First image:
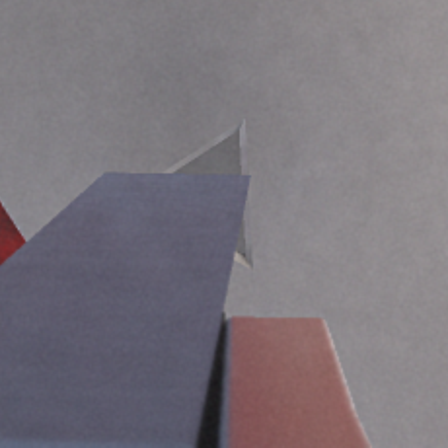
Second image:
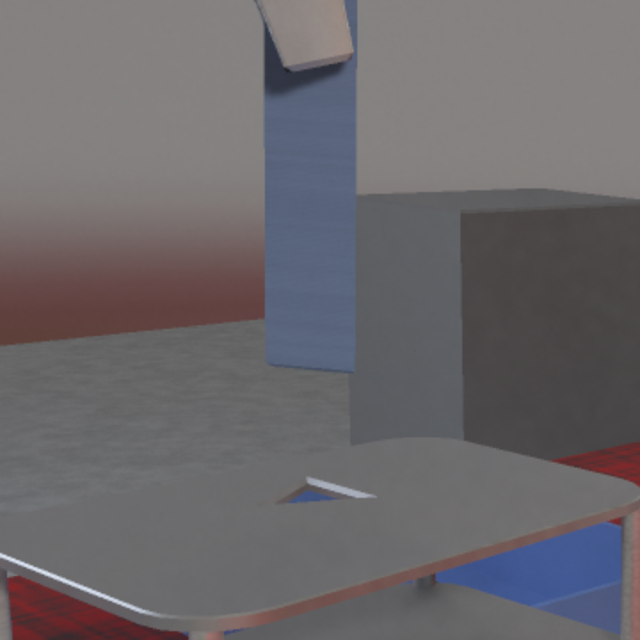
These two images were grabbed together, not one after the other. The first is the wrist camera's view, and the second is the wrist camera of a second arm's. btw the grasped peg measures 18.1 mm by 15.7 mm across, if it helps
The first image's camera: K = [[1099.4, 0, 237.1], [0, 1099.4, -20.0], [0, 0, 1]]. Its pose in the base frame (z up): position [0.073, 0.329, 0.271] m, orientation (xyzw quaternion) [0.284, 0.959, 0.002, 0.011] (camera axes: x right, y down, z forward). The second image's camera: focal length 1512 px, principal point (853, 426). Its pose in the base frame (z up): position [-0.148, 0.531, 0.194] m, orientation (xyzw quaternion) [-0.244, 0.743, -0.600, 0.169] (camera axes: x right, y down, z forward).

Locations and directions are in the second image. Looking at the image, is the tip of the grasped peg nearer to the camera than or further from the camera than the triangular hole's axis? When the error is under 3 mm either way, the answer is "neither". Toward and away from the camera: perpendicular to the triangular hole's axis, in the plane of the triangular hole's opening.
neither
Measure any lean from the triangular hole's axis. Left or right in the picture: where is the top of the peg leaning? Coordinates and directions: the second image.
Right
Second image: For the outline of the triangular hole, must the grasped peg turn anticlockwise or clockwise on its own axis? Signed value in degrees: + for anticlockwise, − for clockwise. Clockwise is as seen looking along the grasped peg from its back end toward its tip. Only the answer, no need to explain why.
34
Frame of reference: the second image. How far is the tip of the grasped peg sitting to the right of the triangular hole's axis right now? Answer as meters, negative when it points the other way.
0.0026
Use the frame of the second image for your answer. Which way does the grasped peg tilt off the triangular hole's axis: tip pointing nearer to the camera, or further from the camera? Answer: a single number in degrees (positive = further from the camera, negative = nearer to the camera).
-1
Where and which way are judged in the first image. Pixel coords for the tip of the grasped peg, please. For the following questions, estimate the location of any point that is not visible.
(177, 215)
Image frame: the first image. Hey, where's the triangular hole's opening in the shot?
(205, 196)
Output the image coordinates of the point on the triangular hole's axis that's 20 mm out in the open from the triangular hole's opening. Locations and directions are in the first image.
(197, 228)
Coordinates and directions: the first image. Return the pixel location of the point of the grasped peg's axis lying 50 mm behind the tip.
(115, 333)
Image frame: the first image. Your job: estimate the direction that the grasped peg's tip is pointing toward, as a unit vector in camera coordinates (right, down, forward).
[0.04, 0.03, 1.00]
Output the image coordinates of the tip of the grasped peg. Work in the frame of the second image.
(323, 366)
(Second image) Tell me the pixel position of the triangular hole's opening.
(313, 492)
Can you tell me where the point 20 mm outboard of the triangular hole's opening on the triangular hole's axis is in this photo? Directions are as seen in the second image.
(309, 392)
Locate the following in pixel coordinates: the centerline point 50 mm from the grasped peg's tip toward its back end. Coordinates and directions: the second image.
(323, 104)
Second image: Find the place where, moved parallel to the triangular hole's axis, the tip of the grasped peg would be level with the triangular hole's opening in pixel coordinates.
(327, 488)
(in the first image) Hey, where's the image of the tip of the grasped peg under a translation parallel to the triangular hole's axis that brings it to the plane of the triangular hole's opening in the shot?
(190, 177)
